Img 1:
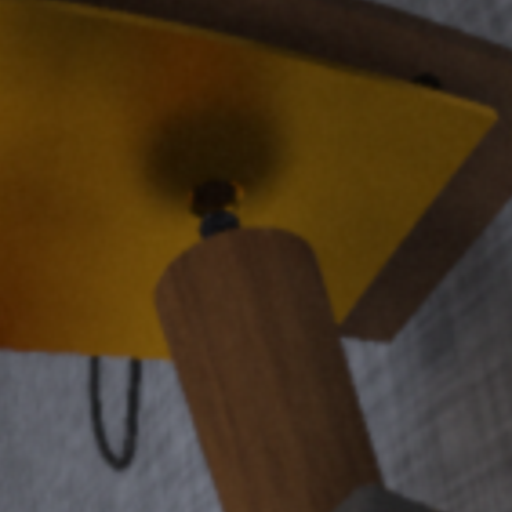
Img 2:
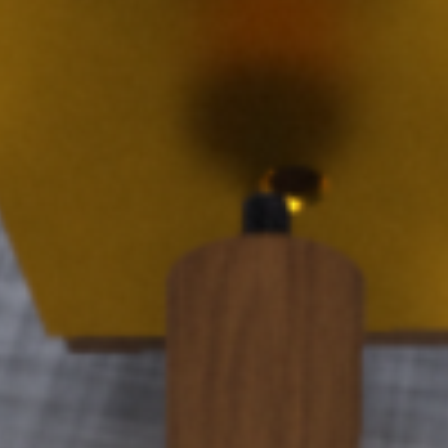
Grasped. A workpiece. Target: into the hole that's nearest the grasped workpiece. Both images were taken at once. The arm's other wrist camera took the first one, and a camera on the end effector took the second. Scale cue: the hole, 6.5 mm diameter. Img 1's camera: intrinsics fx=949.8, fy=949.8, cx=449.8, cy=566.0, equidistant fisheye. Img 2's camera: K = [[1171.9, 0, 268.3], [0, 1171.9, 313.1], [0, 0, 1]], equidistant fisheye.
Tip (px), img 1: x=218, y=223
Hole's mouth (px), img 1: x=215, y=199
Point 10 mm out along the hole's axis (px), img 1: x=225, y=252
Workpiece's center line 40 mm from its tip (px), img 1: x=294, y=467
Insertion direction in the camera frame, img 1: [-0.28, -0.90, 0.34]
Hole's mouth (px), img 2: x=294, y=187
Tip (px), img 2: x=266, y=204
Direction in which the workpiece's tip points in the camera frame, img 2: [0.01, -0.88, 0.48]
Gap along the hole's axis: 1.1 mm
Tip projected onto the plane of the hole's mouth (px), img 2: x=266, y=197
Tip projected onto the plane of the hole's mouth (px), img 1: x=217, y=218

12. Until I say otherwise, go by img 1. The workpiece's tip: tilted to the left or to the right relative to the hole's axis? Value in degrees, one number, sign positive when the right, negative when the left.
-4

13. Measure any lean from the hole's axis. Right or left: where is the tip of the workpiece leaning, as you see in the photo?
left

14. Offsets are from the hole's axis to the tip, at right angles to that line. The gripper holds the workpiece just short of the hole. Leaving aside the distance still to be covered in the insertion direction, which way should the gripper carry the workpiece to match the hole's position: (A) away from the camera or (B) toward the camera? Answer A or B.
B

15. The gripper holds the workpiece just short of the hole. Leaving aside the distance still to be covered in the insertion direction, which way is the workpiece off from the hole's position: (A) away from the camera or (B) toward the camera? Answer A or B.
A

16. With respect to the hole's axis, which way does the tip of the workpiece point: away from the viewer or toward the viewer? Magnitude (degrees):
Toward, 2°

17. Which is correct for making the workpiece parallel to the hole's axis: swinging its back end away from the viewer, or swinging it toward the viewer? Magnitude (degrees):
Toward, 2°

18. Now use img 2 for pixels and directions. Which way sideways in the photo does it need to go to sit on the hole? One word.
right
